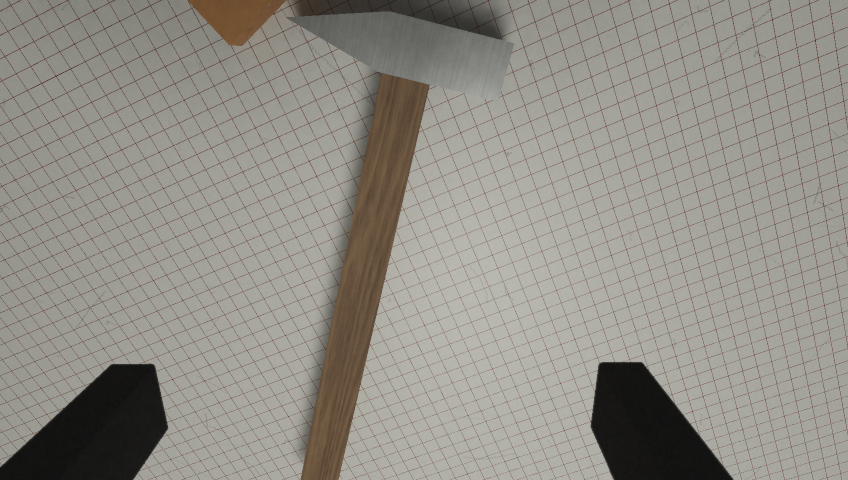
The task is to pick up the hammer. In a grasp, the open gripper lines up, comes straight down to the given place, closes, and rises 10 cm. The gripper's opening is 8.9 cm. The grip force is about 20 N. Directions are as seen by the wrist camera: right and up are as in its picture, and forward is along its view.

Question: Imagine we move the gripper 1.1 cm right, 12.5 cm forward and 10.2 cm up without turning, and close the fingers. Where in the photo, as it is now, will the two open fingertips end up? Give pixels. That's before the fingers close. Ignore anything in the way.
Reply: (327, 83) and (526, 82)

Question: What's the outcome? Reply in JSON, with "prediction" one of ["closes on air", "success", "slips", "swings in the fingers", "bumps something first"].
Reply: {"prediction": "success"}

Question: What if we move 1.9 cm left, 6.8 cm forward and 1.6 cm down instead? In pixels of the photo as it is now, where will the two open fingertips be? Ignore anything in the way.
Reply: (206, 385) and (470, 384)

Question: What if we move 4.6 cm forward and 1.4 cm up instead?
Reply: (241, 301) and (542, 300)
